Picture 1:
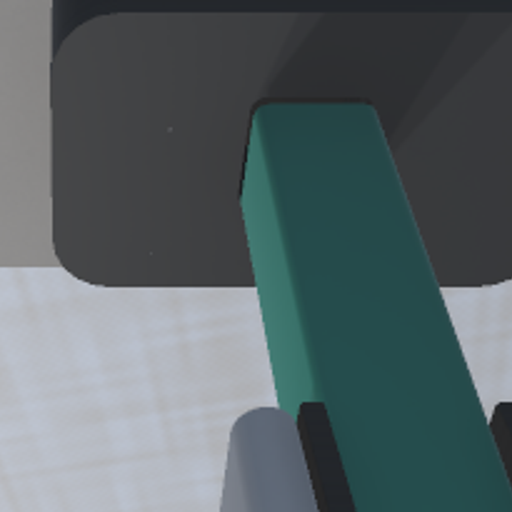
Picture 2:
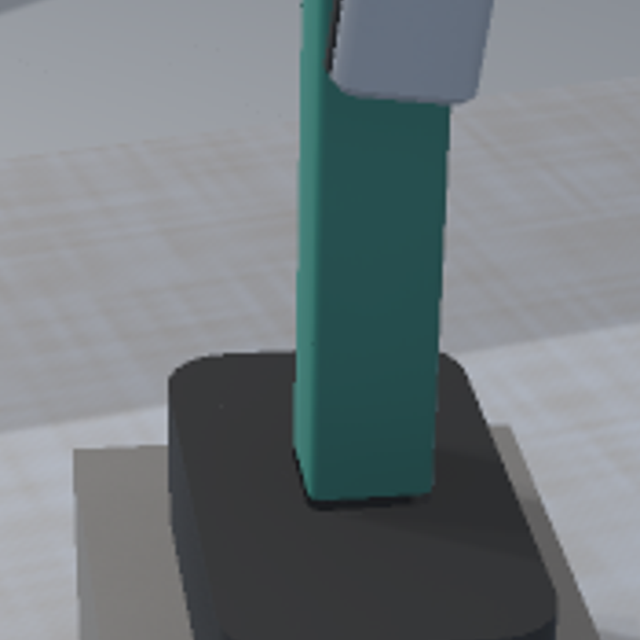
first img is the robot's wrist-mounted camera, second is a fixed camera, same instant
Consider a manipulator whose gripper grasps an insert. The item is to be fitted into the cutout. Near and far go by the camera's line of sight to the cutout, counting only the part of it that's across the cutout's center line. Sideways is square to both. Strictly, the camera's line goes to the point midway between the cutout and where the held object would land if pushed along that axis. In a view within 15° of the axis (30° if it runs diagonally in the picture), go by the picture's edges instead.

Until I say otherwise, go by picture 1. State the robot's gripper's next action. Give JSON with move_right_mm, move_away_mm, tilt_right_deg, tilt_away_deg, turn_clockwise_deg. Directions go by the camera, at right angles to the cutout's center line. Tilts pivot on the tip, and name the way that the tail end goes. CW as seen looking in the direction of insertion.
{"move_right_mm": -0.1, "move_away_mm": 0.0, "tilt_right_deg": 0, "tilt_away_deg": 0, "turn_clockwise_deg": 0}
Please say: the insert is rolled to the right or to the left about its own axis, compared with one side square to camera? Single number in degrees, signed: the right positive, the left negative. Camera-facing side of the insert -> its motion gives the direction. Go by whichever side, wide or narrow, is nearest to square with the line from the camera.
22.5
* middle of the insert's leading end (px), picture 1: [306, 160]
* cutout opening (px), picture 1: [303, 154]
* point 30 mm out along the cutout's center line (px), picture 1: [345, 311]
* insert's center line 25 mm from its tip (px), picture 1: [340, 289]
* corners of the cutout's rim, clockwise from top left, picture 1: [252, 97], [377, 97], [351, 205], [236, 205]
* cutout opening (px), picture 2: [361, 474]
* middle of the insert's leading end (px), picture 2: [362, 464]
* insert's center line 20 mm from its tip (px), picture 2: [367, 311]
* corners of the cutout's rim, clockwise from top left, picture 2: [290, 446], [412, 439], [435, 503], [308, 512]
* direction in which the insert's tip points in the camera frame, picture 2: [-0.06, 0.85, 0.53]
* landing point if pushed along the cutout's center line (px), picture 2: [362, 475]
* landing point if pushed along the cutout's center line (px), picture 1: [304, 153]
